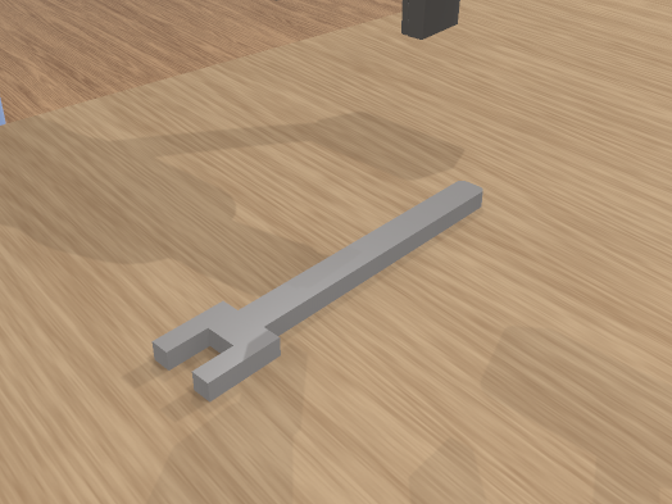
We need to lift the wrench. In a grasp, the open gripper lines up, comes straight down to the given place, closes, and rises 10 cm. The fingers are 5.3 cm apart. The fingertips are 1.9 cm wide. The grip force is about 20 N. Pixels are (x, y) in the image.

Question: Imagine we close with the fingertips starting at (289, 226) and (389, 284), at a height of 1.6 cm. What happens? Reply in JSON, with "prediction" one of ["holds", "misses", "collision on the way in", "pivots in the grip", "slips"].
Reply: {"prediction": "misses"}
